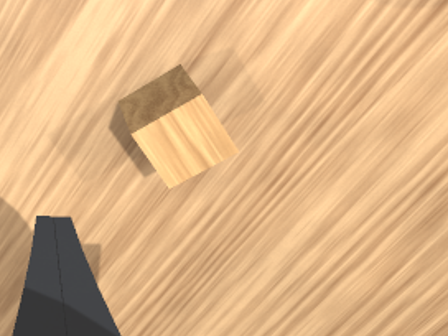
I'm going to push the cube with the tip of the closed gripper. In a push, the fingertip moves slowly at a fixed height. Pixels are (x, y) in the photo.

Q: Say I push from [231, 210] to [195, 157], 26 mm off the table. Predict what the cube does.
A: It slides along with almost no turn.

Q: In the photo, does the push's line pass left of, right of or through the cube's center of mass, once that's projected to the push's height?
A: Through it

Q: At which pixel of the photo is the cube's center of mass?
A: [175, 125]
